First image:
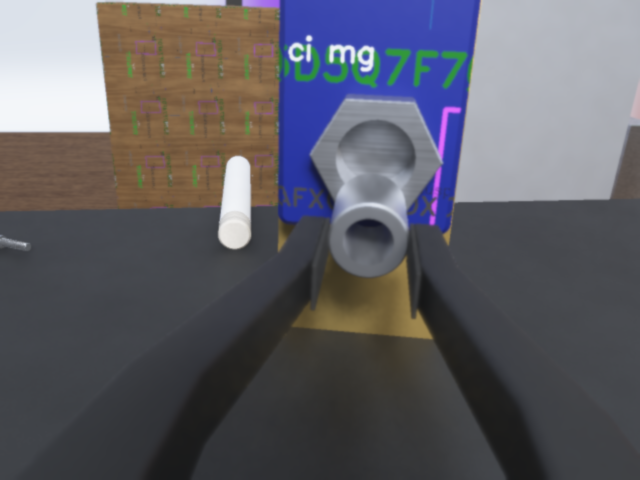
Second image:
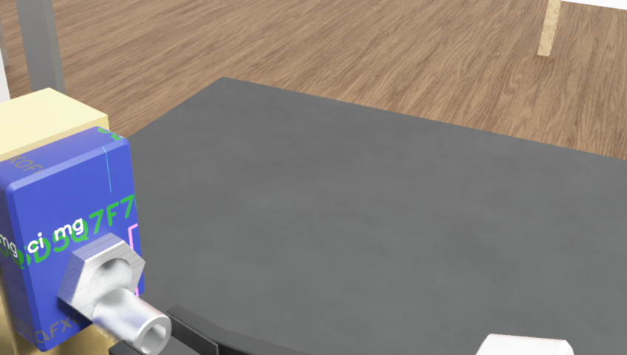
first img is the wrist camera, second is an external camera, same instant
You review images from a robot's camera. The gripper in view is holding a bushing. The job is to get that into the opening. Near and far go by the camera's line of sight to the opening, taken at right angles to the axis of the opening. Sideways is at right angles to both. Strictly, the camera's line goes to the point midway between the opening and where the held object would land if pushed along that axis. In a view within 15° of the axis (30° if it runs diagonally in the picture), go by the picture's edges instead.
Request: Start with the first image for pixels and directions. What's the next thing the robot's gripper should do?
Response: Shift the bushing 1.44 cm nearer to the camera. Then push it straight in.
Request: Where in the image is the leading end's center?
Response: (370, 207)
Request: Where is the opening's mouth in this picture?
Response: (375, 159)
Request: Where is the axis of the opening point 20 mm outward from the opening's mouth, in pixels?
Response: (374, 179)
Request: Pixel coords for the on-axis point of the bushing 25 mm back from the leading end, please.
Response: (368, 240)
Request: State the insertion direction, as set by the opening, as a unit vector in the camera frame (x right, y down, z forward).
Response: [0.11, -0.39, 0.92]
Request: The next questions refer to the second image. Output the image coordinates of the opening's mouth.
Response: (109, 283)
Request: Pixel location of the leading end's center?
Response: (112, 310)
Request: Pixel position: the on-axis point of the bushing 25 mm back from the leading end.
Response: (151, 337)
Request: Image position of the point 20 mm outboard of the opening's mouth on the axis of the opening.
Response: (140, 303)
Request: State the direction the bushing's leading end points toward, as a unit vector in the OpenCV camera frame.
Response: [-0.78, -0.34, 0.52]
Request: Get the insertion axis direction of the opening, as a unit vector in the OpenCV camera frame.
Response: [-0.78, -0.34, 0.53]
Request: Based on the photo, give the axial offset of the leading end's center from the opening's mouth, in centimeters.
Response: 0.02 cm
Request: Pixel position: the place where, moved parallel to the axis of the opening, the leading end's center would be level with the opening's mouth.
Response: (112, 310)
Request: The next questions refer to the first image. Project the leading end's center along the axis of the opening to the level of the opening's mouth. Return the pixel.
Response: (370, 207)
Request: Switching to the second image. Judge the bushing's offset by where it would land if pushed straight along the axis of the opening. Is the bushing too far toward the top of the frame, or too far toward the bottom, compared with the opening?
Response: Too far toward the bottom
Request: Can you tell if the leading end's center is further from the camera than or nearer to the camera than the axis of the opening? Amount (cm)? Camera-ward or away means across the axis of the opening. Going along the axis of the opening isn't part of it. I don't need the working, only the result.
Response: further, 1.17 cm
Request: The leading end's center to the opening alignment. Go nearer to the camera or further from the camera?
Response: nearer
